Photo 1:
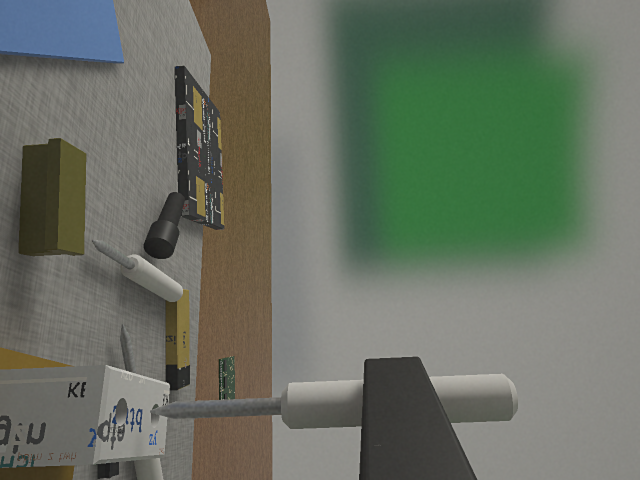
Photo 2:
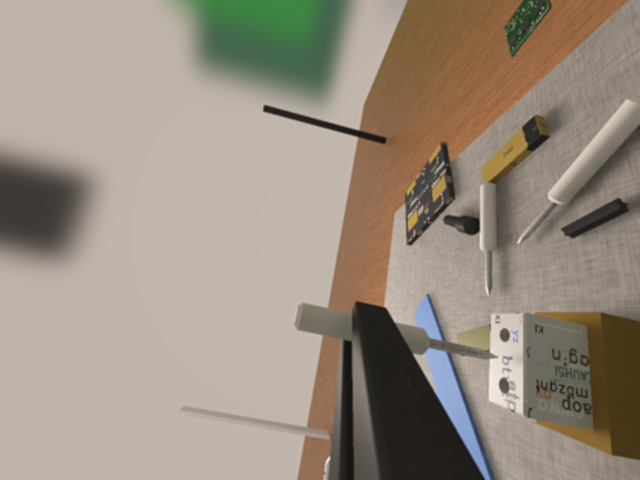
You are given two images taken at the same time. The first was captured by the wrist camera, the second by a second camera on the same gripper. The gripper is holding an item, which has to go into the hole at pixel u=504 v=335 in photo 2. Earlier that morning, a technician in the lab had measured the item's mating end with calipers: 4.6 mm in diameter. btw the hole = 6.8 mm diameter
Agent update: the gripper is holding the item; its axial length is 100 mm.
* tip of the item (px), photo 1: [150, 411]
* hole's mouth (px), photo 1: [155, 415]
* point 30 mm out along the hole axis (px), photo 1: [254, 411]
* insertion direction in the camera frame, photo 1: [-1.00, 0.06, 0.05]
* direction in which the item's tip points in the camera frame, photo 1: [-1.00, 0.06, 0.05]
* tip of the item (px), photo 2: [498, 357]
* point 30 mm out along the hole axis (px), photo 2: [447, 322]
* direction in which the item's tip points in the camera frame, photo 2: [0.97, 0.23, 0.09]
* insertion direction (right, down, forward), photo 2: [0.97, 0.23, 0.09]
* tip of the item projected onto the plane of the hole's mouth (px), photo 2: [503, 358]
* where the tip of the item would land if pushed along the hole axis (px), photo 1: [140, 411]
